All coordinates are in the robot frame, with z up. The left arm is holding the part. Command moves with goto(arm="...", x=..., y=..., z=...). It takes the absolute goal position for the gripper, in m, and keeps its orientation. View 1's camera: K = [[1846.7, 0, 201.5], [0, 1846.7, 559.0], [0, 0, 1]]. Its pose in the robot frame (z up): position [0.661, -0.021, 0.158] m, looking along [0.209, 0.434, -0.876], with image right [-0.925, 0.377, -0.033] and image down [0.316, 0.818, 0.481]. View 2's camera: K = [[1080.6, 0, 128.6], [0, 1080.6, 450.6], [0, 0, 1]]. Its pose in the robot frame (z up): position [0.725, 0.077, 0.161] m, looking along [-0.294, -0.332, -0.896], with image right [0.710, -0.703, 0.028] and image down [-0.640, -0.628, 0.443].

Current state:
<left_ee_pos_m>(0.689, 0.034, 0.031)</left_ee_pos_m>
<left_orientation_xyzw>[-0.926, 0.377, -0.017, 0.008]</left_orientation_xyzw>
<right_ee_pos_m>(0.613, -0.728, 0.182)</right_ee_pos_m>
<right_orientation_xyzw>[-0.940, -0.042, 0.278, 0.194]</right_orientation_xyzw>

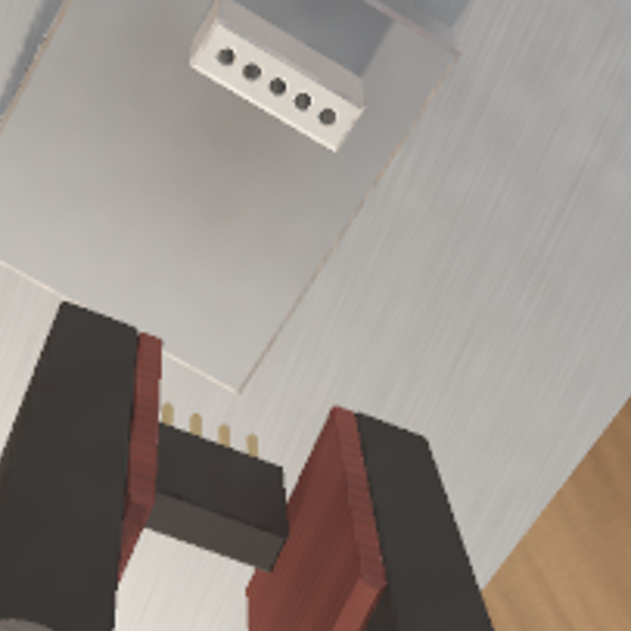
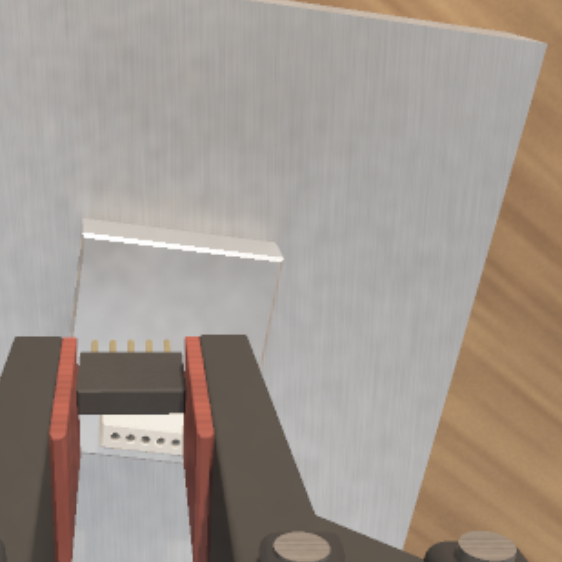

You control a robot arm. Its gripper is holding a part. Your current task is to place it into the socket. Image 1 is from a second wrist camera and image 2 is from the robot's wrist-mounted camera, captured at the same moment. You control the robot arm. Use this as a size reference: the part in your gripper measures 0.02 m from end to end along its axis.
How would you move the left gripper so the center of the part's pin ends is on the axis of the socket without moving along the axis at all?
goto(arm="left", x=0.674, y=0.015, z=0.031)
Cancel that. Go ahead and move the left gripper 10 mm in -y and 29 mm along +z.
goto(arm="left", x=0.689, y=0.024, z=0.060)
